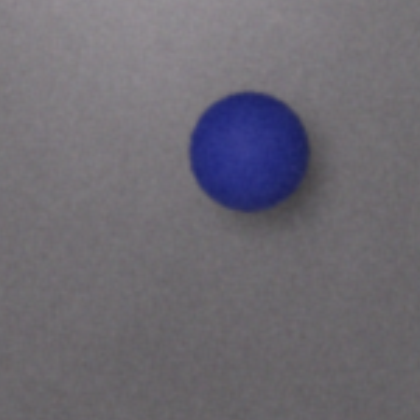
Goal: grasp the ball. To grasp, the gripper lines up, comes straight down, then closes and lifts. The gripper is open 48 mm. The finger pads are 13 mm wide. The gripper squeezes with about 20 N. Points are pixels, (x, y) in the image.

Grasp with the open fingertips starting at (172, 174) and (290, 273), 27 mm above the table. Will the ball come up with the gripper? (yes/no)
no
